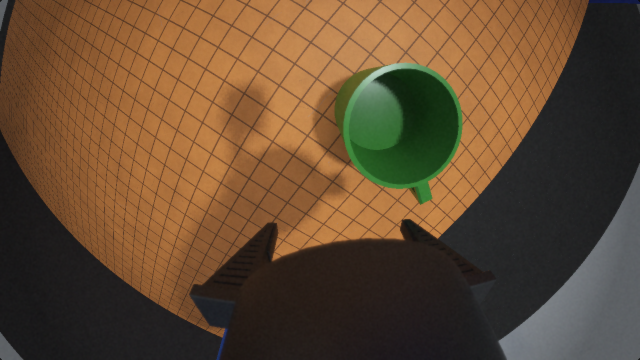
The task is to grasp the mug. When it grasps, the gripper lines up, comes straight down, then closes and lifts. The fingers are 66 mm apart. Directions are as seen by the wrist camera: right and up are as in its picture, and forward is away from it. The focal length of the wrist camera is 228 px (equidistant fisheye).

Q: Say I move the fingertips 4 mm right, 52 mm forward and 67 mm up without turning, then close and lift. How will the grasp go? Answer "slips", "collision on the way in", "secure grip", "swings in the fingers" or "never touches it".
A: secure grip

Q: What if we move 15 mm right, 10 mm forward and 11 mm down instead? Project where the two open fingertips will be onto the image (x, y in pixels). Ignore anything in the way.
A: (306, 243) and (416, 238)

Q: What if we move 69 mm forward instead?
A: (293, 210) and (372, 209)

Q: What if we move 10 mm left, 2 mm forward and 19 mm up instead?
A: (260, 191) and (383, 189)

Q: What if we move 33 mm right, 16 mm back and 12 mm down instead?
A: (342, 259) and (463, 247)
